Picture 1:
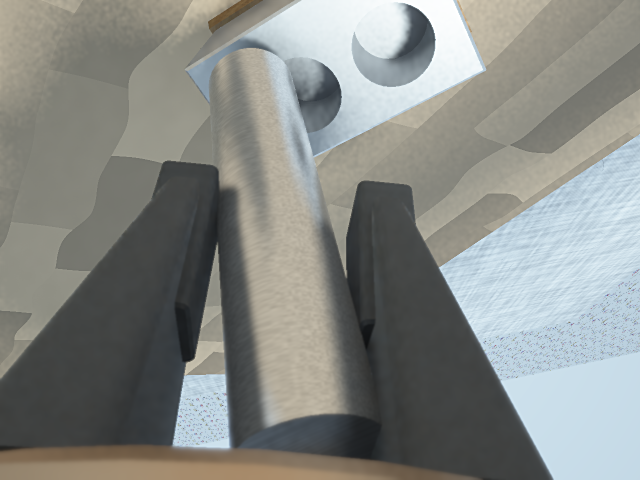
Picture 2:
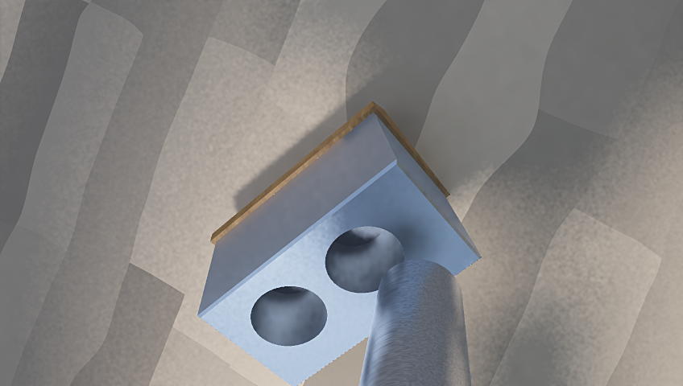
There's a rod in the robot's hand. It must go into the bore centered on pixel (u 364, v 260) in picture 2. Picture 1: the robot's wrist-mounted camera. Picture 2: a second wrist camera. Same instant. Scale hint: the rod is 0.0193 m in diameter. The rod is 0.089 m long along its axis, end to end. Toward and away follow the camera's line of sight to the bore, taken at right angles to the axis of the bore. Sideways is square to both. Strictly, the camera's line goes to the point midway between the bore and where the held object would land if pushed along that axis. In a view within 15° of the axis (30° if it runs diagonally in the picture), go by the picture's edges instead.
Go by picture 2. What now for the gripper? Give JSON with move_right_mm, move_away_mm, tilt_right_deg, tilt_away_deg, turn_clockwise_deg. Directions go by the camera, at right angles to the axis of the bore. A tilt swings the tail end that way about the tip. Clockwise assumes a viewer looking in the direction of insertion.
{"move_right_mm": -10.0, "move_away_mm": -6.8, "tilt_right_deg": 12, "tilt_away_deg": 11, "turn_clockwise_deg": 0}
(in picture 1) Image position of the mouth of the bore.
[302, 96]
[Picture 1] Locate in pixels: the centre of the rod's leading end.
[251, 88]
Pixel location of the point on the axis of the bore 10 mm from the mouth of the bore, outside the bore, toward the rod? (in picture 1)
[298, 112]
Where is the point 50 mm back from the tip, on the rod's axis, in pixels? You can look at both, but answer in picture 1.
[275, 236]
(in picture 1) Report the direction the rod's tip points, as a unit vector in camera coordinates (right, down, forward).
[-0.17, -0.69, 0.71]
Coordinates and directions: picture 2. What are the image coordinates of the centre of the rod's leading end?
[419, 296]
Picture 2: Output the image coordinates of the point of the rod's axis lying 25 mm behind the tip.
[416, 366]
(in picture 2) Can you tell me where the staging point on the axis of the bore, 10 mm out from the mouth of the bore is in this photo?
[370, 285]
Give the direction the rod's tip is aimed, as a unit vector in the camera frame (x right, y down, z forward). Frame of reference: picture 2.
[0.17, -0.33, 0.93]
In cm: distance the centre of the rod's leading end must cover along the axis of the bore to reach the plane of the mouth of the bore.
1.0 cm
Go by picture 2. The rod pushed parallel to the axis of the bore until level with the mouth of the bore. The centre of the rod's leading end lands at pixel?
[410, 271]
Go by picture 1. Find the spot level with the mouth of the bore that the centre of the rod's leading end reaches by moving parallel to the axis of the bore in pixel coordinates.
[258, 73]
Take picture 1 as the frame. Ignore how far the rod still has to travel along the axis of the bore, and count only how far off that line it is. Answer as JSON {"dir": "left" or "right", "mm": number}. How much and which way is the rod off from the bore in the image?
{"dir": "left", "mm": 12}
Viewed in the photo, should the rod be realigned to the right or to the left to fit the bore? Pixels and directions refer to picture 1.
Right
